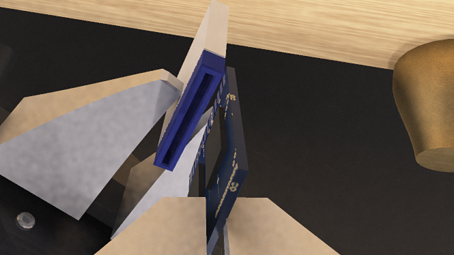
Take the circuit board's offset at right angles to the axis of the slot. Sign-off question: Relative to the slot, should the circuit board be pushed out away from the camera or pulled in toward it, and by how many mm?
Out away from the camera, 7.4 mm

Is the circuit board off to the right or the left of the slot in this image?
The right

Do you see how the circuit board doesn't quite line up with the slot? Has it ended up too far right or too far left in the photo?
It's ended up too far right.

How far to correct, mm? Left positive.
5.7 mm

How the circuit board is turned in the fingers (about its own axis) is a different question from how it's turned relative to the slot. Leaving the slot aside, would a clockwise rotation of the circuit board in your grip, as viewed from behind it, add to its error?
Yes

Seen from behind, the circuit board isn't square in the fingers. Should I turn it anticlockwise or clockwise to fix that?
anticlockwise

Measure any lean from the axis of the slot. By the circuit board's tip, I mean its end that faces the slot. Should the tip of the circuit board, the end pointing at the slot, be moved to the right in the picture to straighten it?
Yes

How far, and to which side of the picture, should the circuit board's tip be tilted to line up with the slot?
4° to the right

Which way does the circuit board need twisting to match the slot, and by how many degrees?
Clockwise, 7°

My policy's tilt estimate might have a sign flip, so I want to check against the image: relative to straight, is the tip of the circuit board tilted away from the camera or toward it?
The tip is tilted away from the camera.
